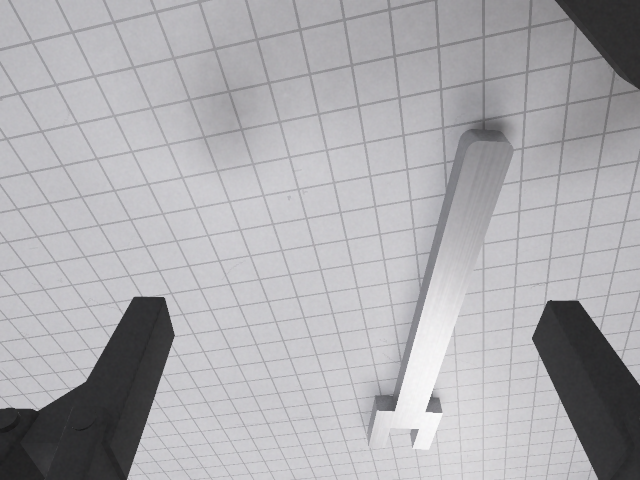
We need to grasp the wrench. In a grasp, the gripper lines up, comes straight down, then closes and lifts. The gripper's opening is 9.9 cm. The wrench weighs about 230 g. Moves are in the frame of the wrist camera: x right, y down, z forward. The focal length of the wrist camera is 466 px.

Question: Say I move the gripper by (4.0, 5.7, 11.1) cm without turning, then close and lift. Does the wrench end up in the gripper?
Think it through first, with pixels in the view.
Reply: Open fingertips: (319, 393) and (515, 395)
Their height above the table: 0.6 cm
Way in: clear.
The fingers overlap it by 0.3 cm from their tips.
Width at the pads: 1.5 cm
Once gripped, the pads press on it head-on.
Weight: about 230 g
Center of mass: (427, 342), 3.9 cm horizontally from the middle of where it's gripped
The pads can hold that.
Answer: Yes.

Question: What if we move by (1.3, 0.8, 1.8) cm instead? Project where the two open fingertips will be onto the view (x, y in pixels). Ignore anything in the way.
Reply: (230, 332) and (551, 334)

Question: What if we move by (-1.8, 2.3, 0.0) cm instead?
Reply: (103, 403) and (472, 406)
